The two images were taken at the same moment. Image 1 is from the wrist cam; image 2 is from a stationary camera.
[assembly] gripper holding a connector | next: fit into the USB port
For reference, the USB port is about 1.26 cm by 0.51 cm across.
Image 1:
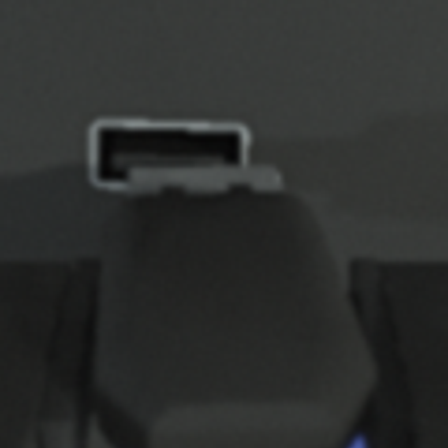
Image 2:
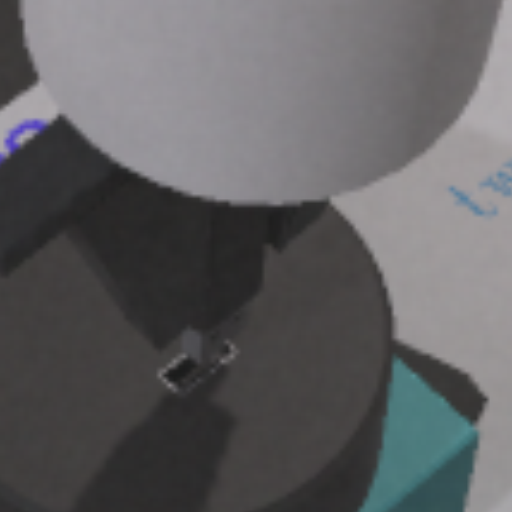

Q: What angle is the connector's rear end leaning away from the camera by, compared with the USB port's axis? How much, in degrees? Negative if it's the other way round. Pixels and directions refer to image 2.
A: 1
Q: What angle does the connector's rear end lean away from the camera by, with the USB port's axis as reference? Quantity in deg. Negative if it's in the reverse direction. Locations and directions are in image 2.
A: 1
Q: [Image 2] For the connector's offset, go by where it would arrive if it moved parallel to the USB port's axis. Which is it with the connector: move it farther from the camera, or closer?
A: Move it closer to the camera, 1.1 mm.
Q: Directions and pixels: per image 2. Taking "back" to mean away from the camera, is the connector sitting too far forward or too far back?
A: too far back
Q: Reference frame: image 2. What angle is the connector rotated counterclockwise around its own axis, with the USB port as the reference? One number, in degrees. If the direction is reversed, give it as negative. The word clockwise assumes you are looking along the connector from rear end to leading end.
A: 2
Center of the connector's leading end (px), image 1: (202, 192)
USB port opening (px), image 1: (169, 156)
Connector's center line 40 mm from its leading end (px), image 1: (238, 413)
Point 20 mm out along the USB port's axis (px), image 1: (167, 233)
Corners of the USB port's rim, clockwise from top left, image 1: (95, 124), (243, 129), (241, 186), (95, 182)
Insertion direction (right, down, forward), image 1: [-0.03, -0.41, 0.91]
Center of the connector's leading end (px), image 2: (215, 338)
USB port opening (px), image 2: (198, 363)
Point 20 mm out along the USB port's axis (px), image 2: (199, 299)
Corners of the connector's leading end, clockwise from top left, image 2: (181, 350), (231, 310), (249, 326), (199, 366)
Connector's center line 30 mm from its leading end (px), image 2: (223, 235)
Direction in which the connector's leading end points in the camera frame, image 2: [-0.04, 0.55, 0.83]
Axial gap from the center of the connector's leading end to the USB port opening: 6.4 mm
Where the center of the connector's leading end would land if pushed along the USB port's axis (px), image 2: (215, 357)
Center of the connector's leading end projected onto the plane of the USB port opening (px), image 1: (201, 170)
